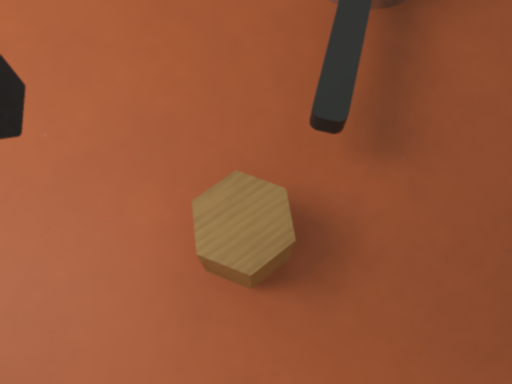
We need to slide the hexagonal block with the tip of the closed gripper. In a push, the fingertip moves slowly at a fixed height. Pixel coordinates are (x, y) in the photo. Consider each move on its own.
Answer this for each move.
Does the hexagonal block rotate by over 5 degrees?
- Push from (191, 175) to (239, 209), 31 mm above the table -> Yes.
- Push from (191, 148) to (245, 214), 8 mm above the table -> Yes.
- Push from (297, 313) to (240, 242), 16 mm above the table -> Yes.
